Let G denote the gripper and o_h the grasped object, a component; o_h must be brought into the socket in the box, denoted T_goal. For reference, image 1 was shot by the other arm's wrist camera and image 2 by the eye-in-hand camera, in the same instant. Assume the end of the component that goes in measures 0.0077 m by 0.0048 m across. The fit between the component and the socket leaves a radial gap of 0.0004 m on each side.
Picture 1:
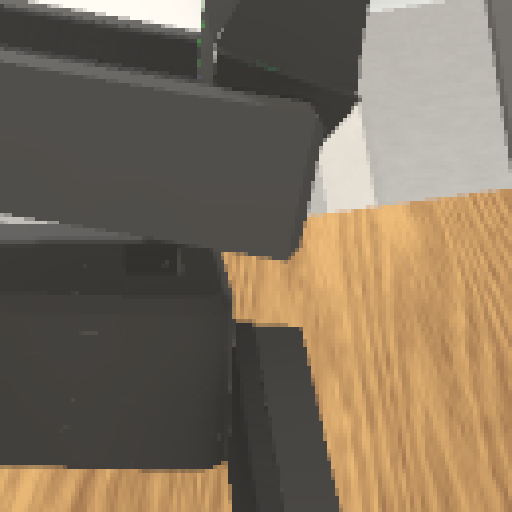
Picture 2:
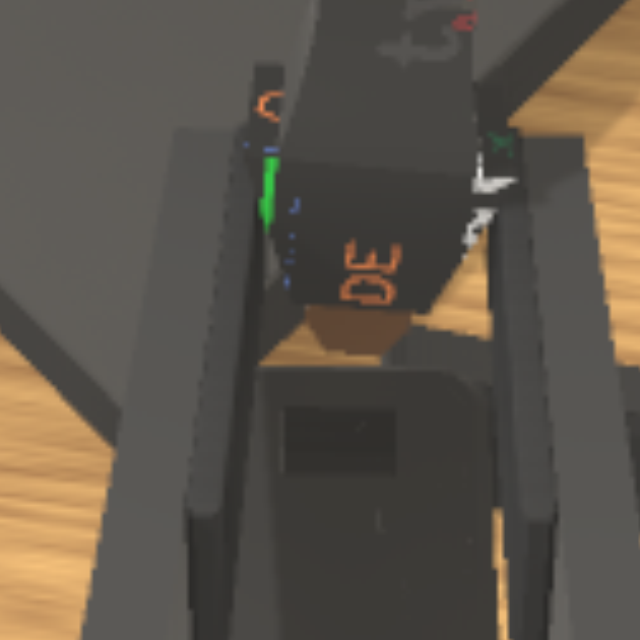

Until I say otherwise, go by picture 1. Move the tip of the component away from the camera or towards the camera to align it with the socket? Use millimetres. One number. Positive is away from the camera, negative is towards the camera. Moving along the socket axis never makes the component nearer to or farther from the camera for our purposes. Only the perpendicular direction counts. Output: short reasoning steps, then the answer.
Picture 1: tip at (209, 223), socket at (152, 257)
Picture 2: tip at (352, 344), socket at (338, 441)
Let g be the gap along the axis, d the offset away from picture 1's camera, and s the offset to the right in picture 1
s ≈ 5.4 mm
In picture 1 it looks 3.5 mm out along the axis: 0.94 g + 0.35 d - 0.01 s = 3.5
In picture 2 it looks 1.0 mm across the axis (right is positive): -0.99 d + 0.11 s = 1.0
Solving: g = 3.9 mm, d = -0.4 mm
So: 0.4

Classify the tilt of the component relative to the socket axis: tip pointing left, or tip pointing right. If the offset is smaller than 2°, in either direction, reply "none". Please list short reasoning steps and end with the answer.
Tip at (209, 223)
20 mm back along its center line: (280, 35)
If it were straight, that would be at (218, 20)
The difference has a component of 62.3 px right
At about 10.68 px/mm, that's 62.3 / 10.68 = 5.8 mm
Its tail end leans asin(5.8 / 20) = 17° that way, so its tip points left
So: left

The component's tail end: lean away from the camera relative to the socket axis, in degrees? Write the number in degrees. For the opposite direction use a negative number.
-4

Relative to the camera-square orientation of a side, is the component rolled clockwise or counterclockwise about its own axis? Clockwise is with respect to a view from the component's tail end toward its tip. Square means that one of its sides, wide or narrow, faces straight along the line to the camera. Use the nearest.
counterclockwise

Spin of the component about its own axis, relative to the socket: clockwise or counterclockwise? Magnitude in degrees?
0°

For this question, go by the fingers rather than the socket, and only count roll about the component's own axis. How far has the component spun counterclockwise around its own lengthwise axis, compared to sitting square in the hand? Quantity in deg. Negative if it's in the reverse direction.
1
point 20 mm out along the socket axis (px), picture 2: (339, 257)
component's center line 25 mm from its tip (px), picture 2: (388, 42)
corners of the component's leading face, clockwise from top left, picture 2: (326, 331), (379, 336), (379, 357), (325, 352)
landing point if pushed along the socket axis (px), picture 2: (352, 378)
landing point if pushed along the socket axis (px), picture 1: (208, 262)

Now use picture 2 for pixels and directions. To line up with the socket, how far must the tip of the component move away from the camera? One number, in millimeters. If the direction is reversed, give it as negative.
-5.4

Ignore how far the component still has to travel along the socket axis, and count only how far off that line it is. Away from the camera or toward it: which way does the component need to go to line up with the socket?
toward

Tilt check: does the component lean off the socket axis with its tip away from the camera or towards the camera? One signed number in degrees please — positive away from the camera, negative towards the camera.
-17
